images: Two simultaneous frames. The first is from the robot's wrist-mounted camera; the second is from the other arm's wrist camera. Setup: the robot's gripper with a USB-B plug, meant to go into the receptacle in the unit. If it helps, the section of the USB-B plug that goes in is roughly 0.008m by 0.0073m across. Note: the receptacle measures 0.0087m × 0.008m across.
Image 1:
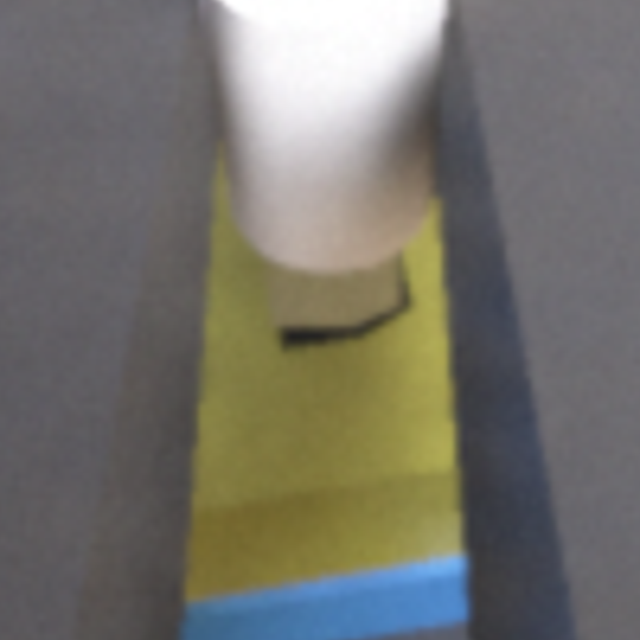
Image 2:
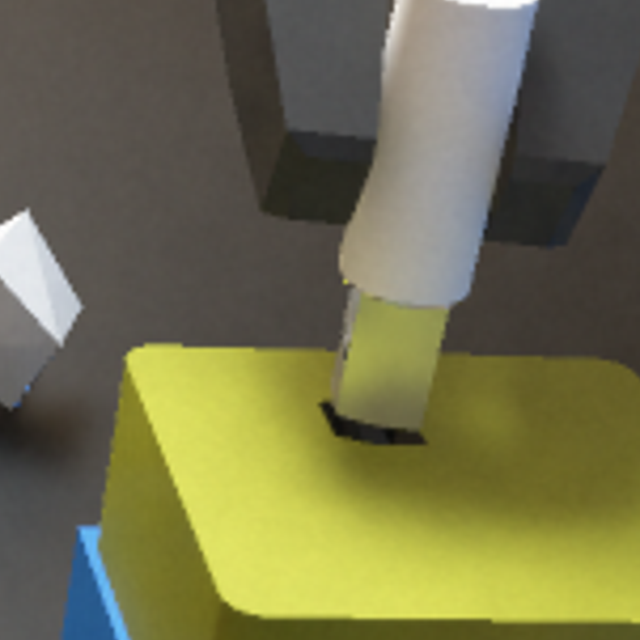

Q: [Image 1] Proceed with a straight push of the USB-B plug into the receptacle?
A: Not yet. Roll the USB-B plug 10° counterclockwise, as seen from its rear end. Then push it straight in.
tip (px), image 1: (336, 264)
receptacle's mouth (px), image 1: (336, 271)
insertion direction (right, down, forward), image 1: [0.00, 0.47, 0.88]
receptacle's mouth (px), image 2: (370, 420)
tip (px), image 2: (373, 406)
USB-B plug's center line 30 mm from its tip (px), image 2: (448, 80)
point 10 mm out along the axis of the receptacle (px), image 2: (391, 316)
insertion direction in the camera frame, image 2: [-0.11, 0.82, 0.57]
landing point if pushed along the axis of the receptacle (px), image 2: (371, 419)
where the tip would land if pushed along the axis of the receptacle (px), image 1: (336, 272)
